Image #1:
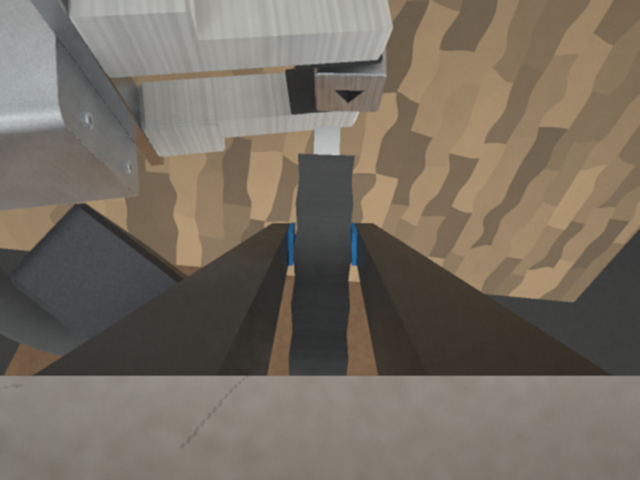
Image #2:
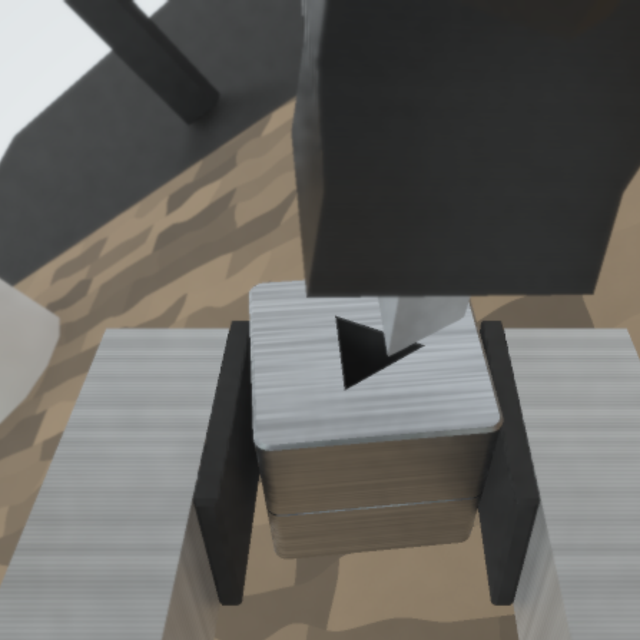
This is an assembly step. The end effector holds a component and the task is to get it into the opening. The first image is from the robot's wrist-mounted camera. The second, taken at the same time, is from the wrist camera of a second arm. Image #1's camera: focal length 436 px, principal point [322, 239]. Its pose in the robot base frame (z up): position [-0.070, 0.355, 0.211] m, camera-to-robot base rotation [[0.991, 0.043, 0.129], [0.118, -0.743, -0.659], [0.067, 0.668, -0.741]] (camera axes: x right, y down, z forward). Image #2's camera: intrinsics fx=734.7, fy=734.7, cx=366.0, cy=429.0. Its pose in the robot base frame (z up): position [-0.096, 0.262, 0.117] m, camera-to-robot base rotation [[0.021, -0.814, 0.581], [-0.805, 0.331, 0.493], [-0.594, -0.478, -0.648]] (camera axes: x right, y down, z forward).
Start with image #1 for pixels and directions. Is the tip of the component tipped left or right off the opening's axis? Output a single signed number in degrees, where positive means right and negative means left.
1
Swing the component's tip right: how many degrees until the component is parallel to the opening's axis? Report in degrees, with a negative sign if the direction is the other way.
-1
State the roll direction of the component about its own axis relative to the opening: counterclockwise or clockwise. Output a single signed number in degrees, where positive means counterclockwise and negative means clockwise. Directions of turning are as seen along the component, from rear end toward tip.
0
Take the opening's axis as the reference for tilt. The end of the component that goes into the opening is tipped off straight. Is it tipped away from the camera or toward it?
toward
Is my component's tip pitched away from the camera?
No.
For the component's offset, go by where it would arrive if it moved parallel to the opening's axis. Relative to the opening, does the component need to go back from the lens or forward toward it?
Forward toward the lens, 2.2 mm.
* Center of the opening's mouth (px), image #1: [348, 94]
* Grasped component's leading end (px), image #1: [327, 129]
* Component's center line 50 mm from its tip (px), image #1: [321, 279]
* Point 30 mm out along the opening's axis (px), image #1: [348, 180]
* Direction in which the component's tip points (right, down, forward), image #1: [0.04, -0.99, 0.11]
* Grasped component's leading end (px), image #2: [408, 320]
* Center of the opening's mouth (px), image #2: [368, 349]
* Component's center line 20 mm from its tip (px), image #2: [454, 101]
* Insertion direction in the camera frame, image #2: [-0.02, 0.58, 0.81]
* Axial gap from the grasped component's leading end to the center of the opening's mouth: 11.3 mm
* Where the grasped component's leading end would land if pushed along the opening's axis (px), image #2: [401, 400]
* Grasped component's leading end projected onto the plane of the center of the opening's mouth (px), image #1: [328, 98]
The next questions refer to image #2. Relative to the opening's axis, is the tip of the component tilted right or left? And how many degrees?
Left, 5°
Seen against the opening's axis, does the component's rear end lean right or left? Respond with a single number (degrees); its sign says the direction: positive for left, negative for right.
-5
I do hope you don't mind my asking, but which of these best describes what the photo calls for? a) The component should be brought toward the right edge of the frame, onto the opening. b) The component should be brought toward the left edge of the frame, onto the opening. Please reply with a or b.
b
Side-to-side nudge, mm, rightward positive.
-3.6 mm
